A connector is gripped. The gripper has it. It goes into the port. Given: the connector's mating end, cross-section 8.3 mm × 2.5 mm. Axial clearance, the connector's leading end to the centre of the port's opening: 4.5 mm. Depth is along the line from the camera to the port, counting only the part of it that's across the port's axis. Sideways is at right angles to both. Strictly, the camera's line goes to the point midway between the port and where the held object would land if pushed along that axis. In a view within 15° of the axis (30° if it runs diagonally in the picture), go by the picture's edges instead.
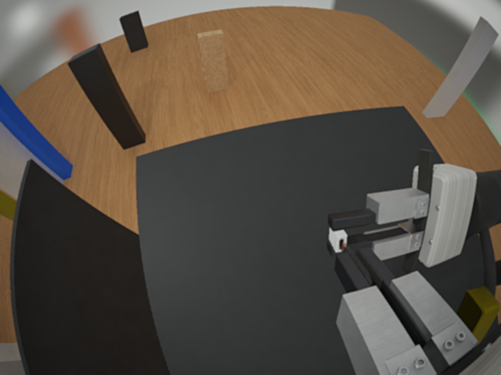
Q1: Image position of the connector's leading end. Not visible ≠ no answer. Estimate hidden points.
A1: (343, 247)
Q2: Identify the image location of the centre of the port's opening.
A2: (341, 244)
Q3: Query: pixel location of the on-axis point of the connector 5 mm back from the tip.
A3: (345, 250)
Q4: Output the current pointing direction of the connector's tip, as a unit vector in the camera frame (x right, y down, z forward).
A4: [-0.02, -0.30, 0.95]
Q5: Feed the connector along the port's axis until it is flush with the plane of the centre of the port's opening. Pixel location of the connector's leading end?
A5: (341, 244)
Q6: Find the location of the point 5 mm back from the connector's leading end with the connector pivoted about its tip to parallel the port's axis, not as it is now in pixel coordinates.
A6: (345, 250)
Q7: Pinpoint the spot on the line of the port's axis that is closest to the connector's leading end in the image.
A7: (343, 247)
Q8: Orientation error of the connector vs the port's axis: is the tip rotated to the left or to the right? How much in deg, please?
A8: Unclear from this view: probably between 10.0 degrees left and 22.0 degrees right. I'd look again from closer, or from another side.
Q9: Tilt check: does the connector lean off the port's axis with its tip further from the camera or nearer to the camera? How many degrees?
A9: Hard to tell from this view: somewhere between 19.0 degrees nearer and 20.0 degrees further. I'd look again from closer, or from another side.
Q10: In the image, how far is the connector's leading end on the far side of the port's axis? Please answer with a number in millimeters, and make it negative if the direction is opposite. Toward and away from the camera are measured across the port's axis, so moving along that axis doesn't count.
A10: 0
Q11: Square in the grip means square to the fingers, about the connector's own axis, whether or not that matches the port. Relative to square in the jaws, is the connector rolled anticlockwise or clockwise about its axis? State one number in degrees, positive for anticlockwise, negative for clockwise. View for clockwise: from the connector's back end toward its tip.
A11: 0.0
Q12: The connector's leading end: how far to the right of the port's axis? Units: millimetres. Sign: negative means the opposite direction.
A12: 0
